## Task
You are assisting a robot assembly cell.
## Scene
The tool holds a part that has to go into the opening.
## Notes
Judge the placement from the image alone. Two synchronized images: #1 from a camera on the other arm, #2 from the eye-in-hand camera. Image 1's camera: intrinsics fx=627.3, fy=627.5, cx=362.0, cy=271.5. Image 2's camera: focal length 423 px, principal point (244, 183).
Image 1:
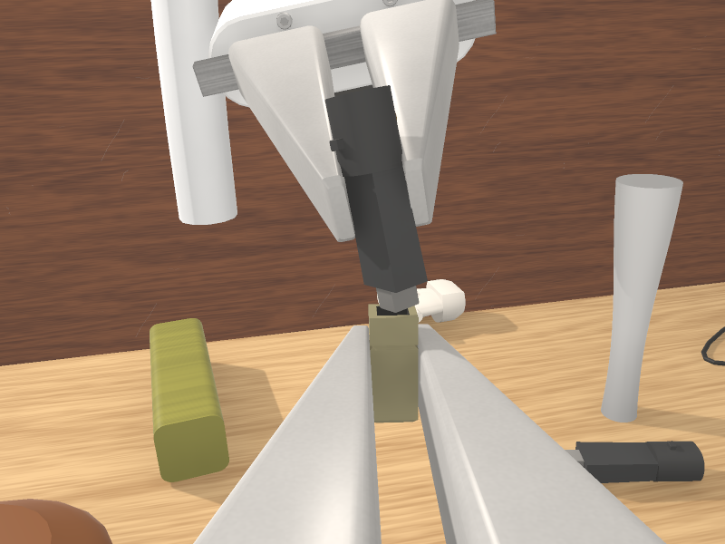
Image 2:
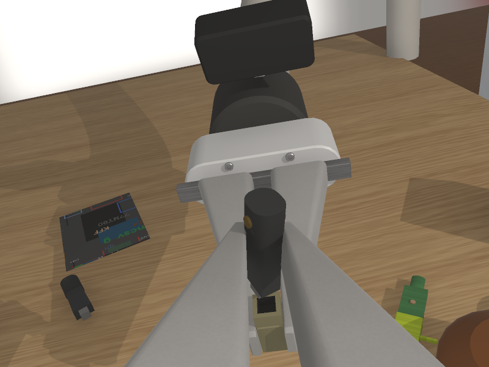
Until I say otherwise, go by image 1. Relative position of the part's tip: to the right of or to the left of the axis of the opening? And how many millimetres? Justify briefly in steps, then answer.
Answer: Leading end at (399, 306), opening at (392, 310)
Gap along the axis ≈ 2.4 mm
Pushed straight in, it lands at (399, 317)
Its miss has a component of 7.1 px to the right
Scale that way ≈ 4.79 px/mm
Offset = 7.1 / 4.79 = 1.5 mm
Answer: Right, 1.5 mm
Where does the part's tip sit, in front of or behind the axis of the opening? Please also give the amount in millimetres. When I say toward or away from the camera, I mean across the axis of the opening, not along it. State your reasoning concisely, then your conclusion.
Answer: Image 1: leading end at (399, 306), opening at (392, 310)
Image 2: leading end at (261, 290), opening at (266, 304)
Let g be the gap along the axis, d the offset away from image 1's camera, and s the offset to the right in image 1
s ≈ 1.5 mm
In image 1 it looks 0.9 mm out along the axis: 0.95 g + 0.3 d = 0.9
In image 2 it looks 5.3 mm out along the axis: 0.59 g - 0.79 d + 0.18 s = 5.3
Solving: g = 2.4 mm, d = -4.6 mm
Answer: In front, 4.6 mm
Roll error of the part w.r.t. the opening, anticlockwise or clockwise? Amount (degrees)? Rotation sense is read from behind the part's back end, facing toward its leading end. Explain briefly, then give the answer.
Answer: Across its leading end, its midline runs from (387, 310) to (411, 301)
Matched to the opening, that would run from (385, 308) to (413, 303)
So it's rolled about 29° anticlockwise
Answer: Anticlockwise, 29°
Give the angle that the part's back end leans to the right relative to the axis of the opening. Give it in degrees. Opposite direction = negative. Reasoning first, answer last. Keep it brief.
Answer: Leading end at (399, 306)
30 mm back along its center line: (370, 160)
If it were straight, that would be at (399, 157)
The difference has a component of 28.5 px to the left
At about 5.18 px/mm, that's 28.5 / 5.18 = 5.5 mm
Its back end leans asin(5.5 / 30) = 11° that way, so its leading end points to the right
Answer: -11
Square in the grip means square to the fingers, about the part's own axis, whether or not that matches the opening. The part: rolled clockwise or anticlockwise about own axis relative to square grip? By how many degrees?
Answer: Anticlockwise, 29°
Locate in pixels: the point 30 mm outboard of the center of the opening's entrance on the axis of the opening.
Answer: (391, 168)
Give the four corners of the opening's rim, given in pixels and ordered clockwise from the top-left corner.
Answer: (376, 306), (407, 305), (409, 315), (377, 315)
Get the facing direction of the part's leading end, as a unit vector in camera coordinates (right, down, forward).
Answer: [0.20, 0.95, 0.24]
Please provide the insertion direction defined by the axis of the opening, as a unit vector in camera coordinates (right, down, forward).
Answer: [0.02, 0.97, 0.24]
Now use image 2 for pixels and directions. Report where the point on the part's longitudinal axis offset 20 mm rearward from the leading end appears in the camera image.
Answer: (262, 252)
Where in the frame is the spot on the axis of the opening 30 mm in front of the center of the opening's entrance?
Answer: (251, 248)
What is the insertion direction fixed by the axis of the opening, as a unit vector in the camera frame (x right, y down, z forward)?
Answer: [0.18, 0.77, 0.61]
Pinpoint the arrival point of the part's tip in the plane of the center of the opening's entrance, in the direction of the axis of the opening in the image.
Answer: (262, 294)
